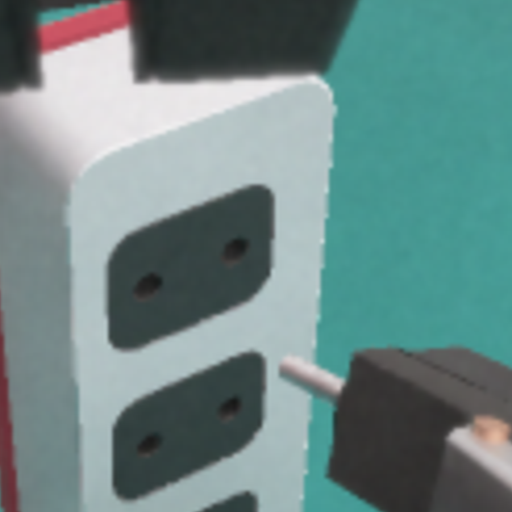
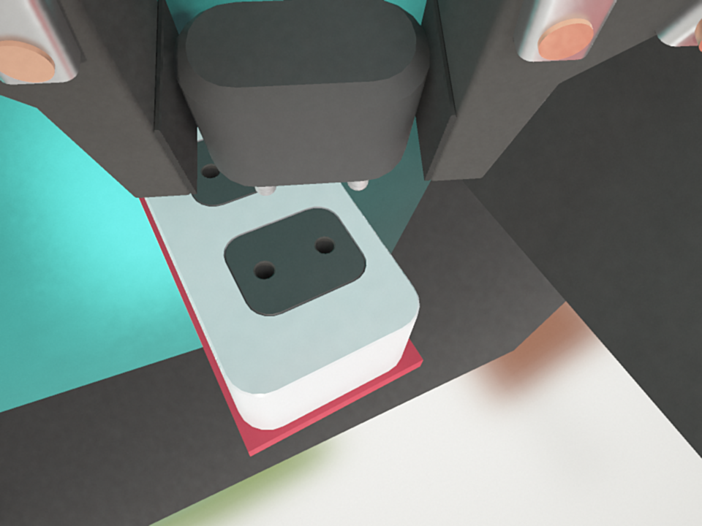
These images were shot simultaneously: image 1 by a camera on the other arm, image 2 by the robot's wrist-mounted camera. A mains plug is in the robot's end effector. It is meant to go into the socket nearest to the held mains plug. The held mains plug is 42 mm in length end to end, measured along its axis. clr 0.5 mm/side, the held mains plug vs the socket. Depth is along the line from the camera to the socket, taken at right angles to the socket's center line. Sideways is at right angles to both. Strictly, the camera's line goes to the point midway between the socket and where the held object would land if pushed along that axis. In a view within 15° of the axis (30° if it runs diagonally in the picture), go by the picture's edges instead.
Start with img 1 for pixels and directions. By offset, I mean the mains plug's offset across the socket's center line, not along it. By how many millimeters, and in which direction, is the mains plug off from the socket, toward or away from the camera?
8.6 mm toward the camera

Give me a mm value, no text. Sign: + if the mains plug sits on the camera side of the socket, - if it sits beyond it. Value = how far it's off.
8.6

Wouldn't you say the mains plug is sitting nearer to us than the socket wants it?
Yes

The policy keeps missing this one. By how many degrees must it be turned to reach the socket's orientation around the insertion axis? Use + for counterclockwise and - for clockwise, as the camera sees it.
24°

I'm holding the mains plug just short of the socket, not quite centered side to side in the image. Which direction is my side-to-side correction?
Leftward.

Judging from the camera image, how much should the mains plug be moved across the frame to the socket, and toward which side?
5.5 mm toward the left

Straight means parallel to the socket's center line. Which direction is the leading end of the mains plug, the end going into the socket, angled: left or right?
left

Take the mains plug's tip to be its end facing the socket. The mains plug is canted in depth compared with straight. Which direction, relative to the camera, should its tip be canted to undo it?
Toward the camera

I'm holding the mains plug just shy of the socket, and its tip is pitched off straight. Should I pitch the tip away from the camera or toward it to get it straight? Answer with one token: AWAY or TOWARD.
TOWARD
